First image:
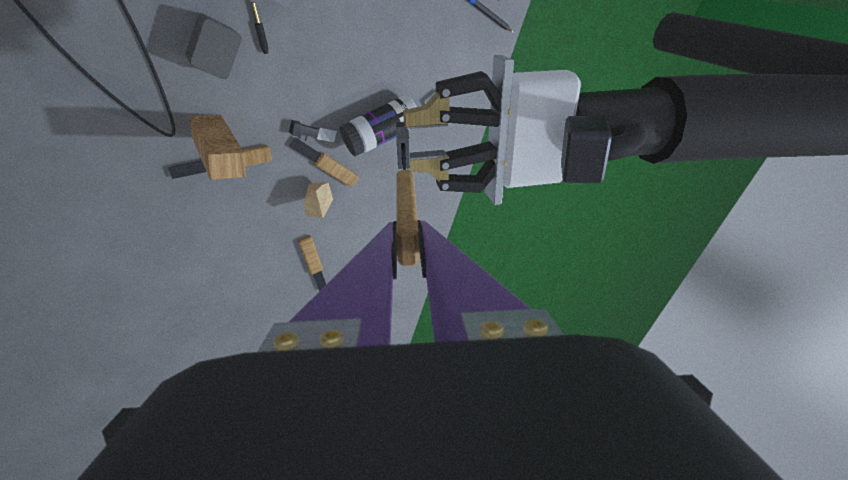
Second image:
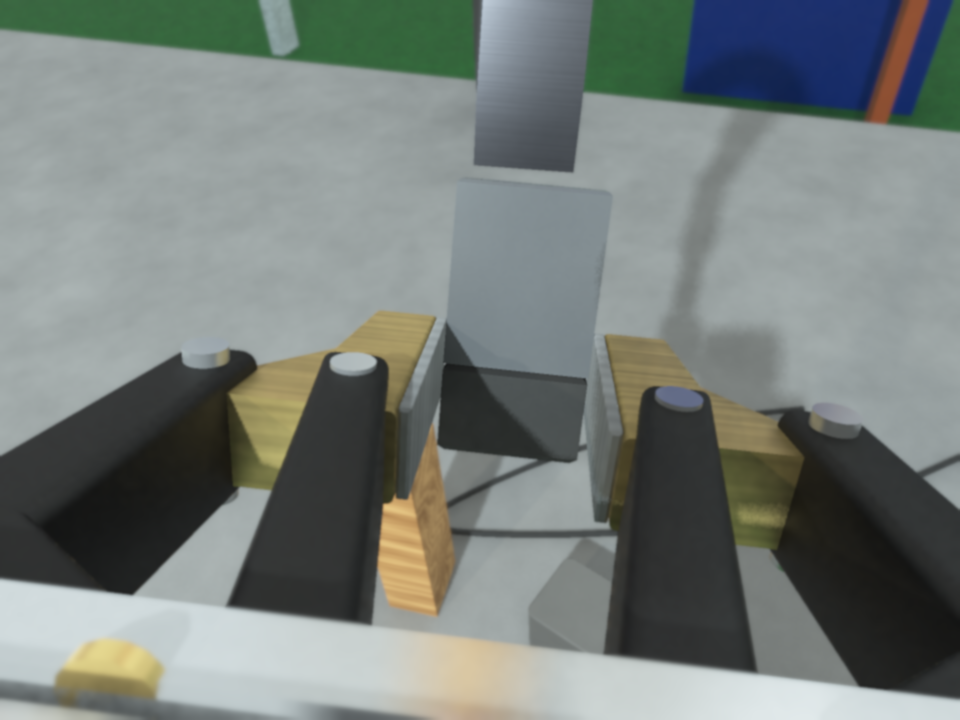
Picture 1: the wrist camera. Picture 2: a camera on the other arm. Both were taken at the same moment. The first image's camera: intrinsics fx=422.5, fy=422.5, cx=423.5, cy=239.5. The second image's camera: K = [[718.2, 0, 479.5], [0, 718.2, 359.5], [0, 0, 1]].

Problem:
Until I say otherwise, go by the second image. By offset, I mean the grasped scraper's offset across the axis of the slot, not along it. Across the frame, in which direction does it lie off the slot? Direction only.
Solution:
left
